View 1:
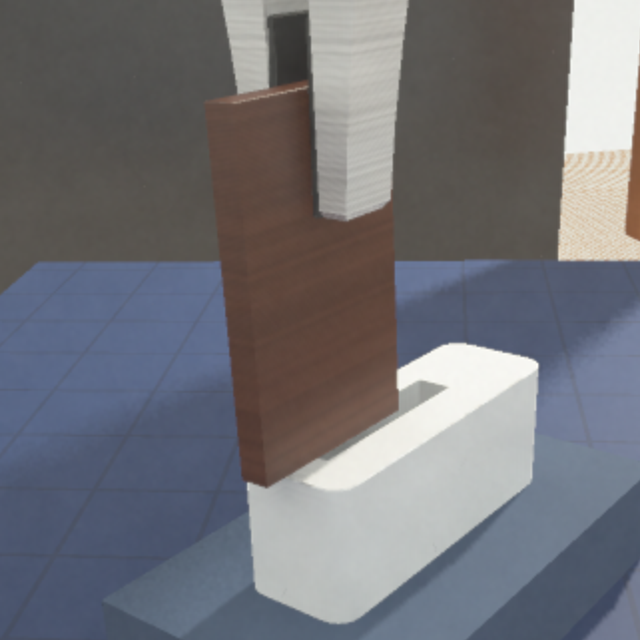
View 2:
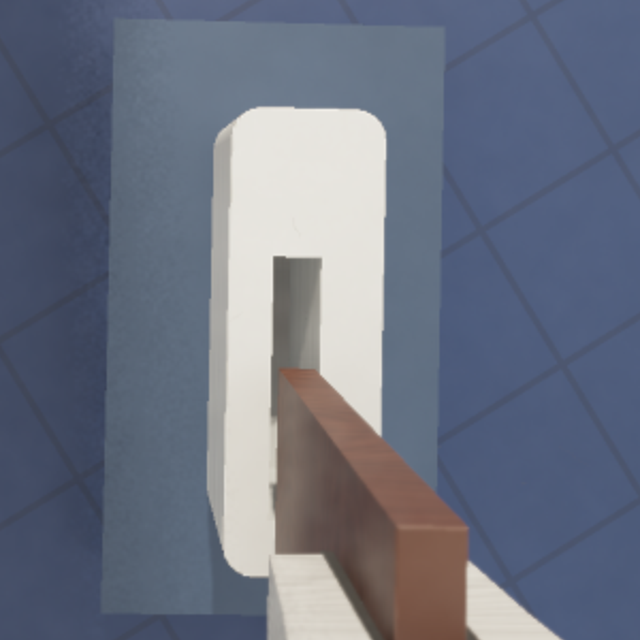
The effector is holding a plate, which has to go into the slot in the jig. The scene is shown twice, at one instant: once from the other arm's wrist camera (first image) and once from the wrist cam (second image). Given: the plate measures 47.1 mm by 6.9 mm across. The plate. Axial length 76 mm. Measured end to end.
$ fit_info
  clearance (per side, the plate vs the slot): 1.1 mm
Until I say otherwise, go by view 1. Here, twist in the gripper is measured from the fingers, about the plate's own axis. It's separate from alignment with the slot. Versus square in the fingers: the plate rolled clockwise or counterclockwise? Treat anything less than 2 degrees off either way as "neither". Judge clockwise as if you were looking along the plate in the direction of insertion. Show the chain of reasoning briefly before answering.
Across its tip, its midline runs from [313, 440] to [337, 447]
Square in the fingers, that would run from [313, 440] to [337, 447]
So it's rolled about 0°
=> neither
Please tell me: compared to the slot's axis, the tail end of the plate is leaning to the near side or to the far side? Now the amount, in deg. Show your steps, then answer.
Tip at [325, 443]
50 mm back along its center line: [311, 218]
If it were straight, that would be at [316, 219]
The difference has a component of 1.1 px to the far side
At about 1.26 px/mm, that's 1.1 / 1.26 = 0.9 mm
Its tail end leans asin(0.9 / 50) = 1° that way, so its tip points to the near side
=> 1 degree to the far side
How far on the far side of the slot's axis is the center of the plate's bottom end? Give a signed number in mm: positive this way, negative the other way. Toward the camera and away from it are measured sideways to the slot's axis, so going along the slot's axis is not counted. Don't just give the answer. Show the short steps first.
View 1: tip at [325, 443], slot at [376, 416]
View 2: tip at [294, 495], slot at [295, 388]
Let g be the gap along the axis, d the offset away from view 1's camera, and s the offset to the right in view 1
s ≈ -11.9 mm
In view 1 it looks -5.8 mm out along the axis: 0.91 g + 0.41 d + 0.01 s = -5.8
In view 2 it looks 14.1 mm out along the axis: 0.29 g - 0.95 d + 0.08 s = 14.1
Solving: g = 0.8 mm, d = -15.6 mm
=> -15.6
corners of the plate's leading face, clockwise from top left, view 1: [242, 481], [375, 404], [398, 410], [267, 489]
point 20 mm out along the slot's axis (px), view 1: [375, 336]
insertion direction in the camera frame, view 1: [0.03, 0.89, 0.45]
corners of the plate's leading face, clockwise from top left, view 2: [278, 367], [315, 368], [310, 622], [273, 621]
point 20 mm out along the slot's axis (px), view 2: [319, 416]
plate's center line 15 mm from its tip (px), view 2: [309, 526]
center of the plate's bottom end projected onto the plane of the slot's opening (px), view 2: [293, 493]
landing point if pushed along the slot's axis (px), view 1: [325, 447]
